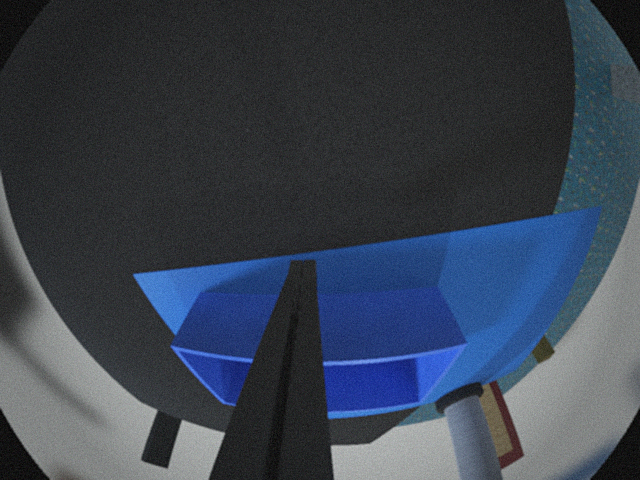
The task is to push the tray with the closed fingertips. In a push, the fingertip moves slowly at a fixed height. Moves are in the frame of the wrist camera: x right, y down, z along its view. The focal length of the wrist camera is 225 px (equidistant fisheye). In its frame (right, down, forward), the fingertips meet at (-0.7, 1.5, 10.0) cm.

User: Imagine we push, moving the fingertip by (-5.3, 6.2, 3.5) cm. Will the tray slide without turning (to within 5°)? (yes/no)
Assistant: no

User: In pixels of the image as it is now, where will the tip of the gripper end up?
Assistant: (233, 350)

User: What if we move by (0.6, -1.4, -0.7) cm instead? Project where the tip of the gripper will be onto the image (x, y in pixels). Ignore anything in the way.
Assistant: (318, 241)
